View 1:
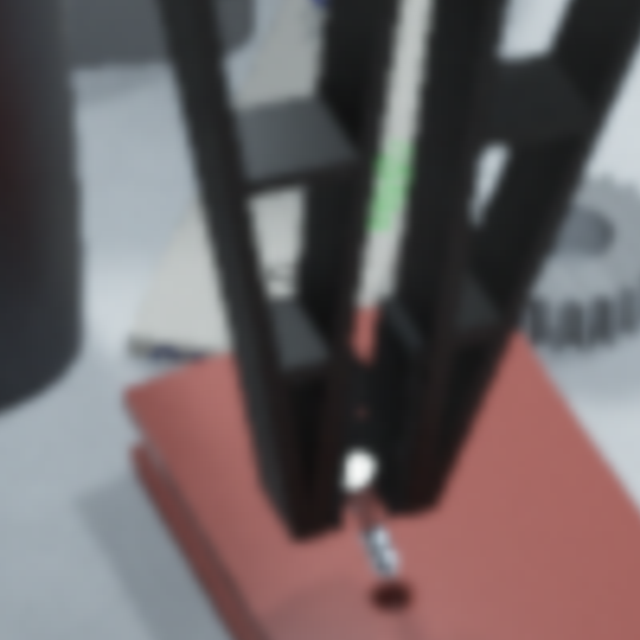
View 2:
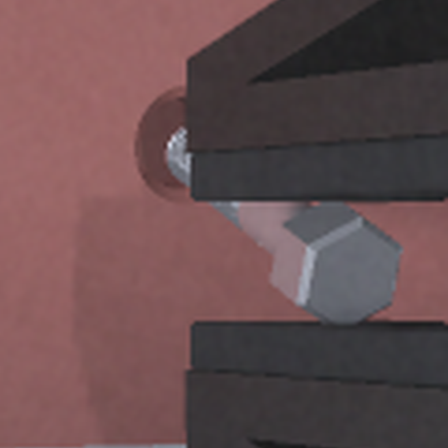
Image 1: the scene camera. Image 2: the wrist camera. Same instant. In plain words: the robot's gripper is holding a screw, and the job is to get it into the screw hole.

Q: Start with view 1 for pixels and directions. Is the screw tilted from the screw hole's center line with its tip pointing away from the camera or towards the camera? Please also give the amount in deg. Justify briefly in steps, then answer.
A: If it were straight, the screw would be seen about 44° from end-on
It's seen about 42° from end-on
Its tail end leans 44 - 42 = 2° towards the camera, so its tip points away from the camera
=> away, 2°
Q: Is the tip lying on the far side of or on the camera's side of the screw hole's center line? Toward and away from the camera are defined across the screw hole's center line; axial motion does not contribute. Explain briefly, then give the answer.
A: View 1: tip at (386, 567), screw hole at (392, 596)
View 2: tip at (193, 151), screw hole at (188, 144)
Let g be the gap along the axis, d the offset away from view 1's camera, and s the offset to the right in view 1
s ≈ -0.5 mm
In view 1 it looks 3.3 mm out along the axis: 0.69 g + 0.73 d = 3.3
In view 2 it looks 0.3 mm out along the axis: 0.47 g - 0.87 d + 0.15 s = 0.3
Solving: g = 3.3 mm, d = 1.4 mm
=> far side
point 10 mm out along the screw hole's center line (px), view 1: (388, 535)
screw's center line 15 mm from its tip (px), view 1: (353, 483)
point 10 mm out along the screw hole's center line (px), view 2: (286, 169)
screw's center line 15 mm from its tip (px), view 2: (331, 260)
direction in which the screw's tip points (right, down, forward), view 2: [-0.36, -0.35, 0.86]
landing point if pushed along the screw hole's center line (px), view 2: (162, 143)
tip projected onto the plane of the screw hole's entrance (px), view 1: (387, 587)
